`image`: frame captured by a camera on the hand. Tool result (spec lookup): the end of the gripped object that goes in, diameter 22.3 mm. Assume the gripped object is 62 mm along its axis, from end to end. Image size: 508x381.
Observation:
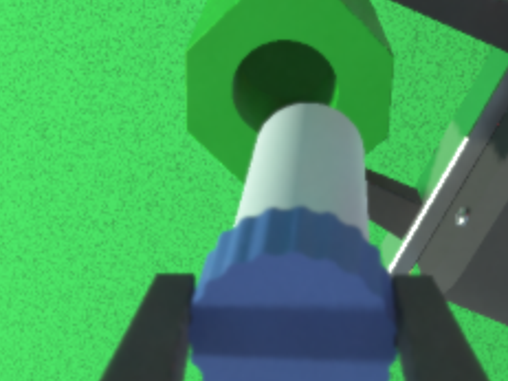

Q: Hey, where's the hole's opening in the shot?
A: [284, 91]

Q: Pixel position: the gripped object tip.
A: [309, 151]

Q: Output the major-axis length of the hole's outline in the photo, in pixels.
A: 107

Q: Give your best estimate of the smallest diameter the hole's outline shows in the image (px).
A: 100

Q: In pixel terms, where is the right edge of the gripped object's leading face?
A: [358, 151]

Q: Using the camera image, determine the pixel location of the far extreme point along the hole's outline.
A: [286, 139]

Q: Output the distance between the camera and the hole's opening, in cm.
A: 16.9 cm

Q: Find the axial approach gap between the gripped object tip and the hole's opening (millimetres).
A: 16

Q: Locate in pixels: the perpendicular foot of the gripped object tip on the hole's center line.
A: [284, 117]

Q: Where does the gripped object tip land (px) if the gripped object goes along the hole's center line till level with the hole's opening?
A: [308, 122]

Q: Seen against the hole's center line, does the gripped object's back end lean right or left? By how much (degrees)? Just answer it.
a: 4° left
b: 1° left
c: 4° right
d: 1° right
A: a

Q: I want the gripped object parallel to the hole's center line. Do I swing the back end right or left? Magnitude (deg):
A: 4° right

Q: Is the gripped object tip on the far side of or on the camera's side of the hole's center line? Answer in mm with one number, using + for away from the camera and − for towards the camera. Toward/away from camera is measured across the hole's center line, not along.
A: +8

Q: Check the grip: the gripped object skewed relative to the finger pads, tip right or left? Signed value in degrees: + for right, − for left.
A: +4

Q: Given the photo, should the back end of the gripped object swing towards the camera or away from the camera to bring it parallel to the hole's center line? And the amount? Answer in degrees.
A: 1° away
